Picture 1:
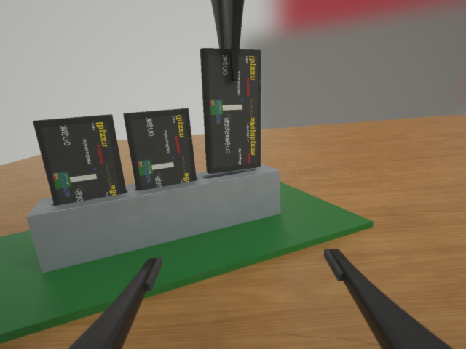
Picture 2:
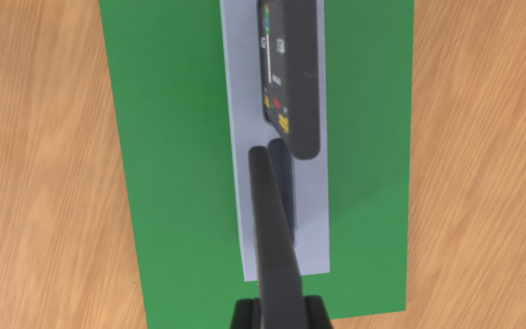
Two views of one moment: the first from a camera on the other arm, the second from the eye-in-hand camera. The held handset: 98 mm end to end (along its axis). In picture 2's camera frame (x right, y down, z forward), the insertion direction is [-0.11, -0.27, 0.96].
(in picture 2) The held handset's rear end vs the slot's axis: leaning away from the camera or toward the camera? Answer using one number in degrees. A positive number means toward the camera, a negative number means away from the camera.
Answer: -1
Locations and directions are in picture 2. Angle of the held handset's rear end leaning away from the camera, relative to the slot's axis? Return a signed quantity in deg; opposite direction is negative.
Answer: 1
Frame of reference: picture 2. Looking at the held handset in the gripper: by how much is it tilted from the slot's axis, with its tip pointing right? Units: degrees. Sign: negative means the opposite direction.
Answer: 3
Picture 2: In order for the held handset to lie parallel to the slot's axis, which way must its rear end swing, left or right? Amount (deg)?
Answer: 3° right
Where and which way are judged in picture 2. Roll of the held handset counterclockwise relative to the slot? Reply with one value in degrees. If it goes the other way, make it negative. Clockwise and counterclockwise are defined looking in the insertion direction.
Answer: 0
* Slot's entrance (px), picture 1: [230, 172]
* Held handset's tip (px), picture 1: [234, 169]
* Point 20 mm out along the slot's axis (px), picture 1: [229, 151]
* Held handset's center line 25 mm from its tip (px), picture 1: [233, 141]
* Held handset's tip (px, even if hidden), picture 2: [261, 202]
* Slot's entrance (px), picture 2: [281, 196]
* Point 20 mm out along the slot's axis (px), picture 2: [289, 213]
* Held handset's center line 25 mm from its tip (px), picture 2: [265, 227]
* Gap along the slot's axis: 5.1 mm
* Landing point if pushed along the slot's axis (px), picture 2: [260, 198]
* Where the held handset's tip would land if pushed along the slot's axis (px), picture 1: [234, 174]
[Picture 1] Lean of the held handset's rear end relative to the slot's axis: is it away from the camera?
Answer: No
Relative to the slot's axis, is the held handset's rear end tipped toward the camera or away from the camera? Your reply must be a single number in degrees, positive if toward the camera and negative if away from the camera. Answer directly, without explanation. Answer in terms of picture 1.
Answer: 2
